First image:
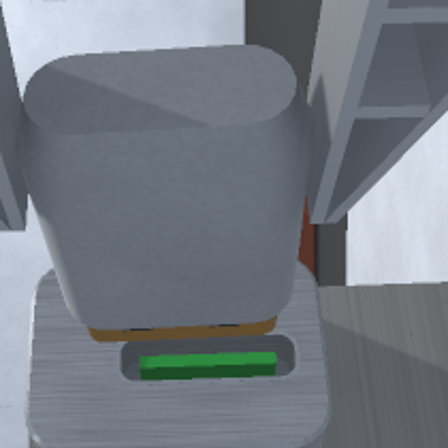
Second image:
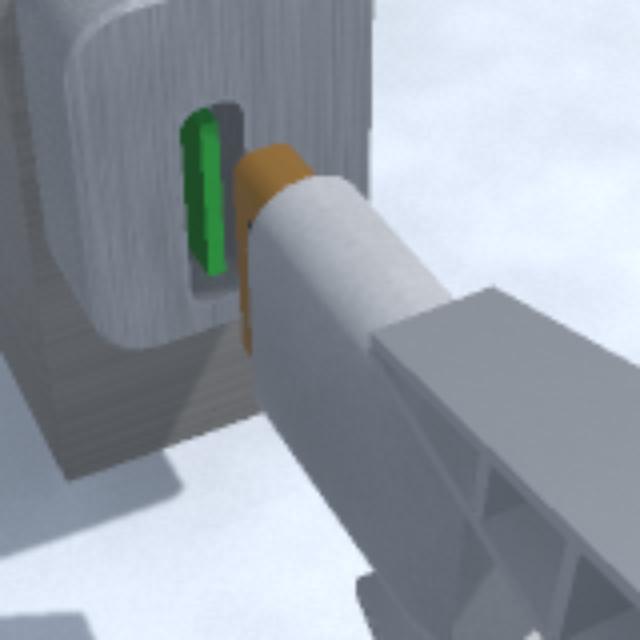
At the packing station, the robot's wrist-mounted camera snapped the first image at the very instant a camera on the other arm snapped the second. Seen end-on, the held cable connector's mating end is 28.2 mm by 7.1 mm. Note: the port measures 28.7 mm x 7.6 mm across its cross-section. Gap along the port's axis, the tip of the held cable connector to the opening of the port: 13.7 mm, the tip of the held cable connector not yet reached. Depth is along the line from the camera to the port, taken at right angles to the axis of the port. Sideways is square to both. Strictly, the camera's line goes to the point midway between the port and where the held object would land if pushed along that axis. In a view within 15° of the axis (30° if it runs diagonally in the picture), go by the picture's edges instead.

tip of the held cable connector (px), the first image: [181, 318]
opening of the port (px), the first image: [207, 357]
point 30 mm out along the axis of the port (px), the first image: [208, 257]
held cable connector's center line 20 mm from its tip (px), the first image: [174, 243]
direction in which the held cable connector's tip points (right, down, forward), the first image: [0.06, 0.49, 0.87]
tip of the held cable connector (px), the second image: [267, 252]
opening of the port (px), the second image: [216, 206]
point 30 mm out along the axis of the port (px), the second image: [339, 375]
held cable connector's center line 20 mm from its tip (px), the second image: [357, 368]
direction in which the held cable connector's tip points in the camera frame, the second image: [-0.41, -0.47, 0.79]
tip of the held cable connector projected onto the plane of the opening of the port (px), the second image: [214, 180]
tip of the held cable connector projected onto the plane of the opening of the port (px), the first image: [183, 358]
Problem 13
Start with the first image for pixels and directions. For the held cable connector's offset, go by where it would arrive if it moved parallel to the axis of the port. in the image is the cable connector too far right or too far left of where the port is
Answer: too far left
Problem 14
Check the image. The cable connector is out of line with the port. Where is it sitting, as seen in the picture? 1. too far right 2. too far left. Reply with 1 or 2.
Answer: 2
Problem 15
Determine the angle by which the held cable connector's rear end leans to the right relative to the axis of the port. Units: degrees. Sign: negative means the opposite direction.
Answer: -1.4
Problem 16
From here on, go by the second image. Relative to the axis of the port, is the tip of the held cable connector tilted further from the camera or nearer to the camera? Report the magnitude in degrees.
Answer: 1.1° further
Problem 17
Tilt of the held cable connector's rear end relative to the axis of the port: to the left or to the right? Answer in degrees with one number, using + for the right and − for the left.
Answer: +0.9
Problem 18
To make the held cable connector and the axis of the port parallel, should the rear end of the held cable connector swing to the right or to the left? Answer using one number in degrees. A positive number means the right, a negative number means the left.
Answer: -0.9
